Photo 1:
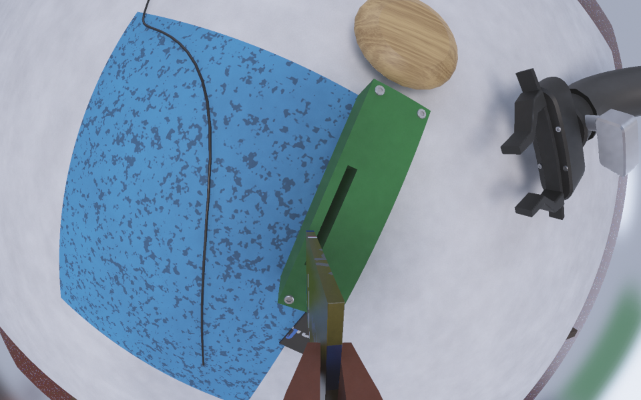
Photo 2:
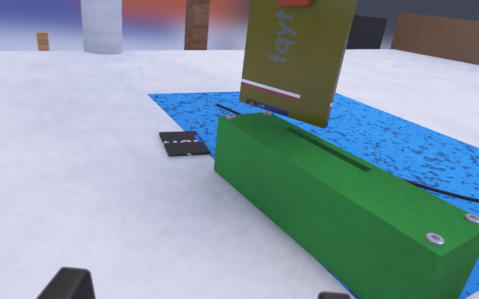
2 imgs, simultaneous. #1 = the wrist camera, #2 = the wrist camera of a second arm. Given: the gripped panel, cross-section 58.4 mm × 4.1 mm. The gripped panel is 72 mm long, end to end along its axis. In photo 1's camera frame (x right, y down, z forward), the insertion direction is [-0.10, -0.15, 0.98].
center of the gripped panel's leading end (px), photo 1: (310, 281)
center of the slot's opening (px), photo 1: (330, 218)
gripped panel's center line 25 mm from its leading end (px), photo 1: (315, 305)
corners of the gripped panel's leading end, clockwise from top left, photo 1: (305, 230), (313, 230), (314, 324), (307, 324)
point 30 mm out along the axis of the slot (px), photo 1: (340, 234)
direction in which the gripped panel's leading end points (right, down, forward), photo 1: [-0.13, -0.13, 0.98]
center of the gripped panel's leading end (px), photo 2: (280, 113)
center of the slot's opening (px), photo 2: (323, 146)
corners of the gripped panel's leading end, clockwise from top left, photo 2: (238, 101), (242, 100), (327, 127), (324, 129)
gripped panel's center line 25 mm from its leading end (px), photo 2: (287, 72)
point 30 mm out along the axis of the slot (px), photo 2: (335, 92)
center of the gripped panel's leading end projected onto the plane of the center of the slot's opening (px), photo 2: (278, 125)
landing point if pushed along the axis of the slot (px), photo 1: (309, 275)
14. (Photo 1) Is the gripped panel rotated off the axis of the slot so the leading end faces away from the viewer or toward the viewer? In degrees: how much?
1° away
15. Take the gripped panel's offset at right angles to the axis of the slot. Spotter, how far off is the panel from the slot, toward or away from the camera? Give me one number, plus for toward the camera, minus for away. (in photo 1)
-29 mm
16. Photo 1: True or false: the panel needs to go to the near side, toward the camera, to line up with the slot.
True
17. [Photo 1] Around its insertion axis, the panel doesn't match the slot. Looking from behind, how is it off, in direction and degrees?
Counter-clockwise by 23°
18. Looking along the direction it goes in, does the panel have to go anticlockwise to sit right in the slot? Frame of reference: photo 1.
No
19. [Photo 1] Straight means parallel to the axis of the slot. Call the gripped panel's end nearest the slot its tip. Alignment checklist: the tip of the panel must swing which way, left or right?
right
